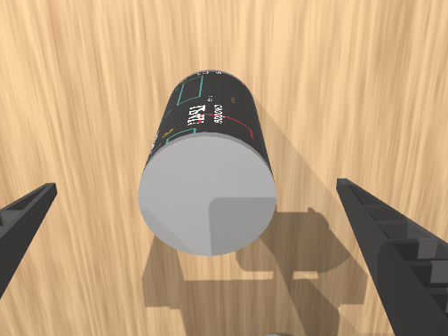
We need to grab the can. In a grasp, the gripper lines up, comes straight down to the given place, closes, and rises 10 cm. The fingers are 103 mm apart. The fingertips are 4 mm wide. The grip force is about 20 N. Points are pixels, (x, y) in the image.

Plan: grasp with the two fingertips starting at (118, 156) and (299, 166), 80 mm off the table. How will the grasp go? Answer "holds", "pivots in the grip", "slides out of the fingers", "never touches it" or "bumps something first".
holds
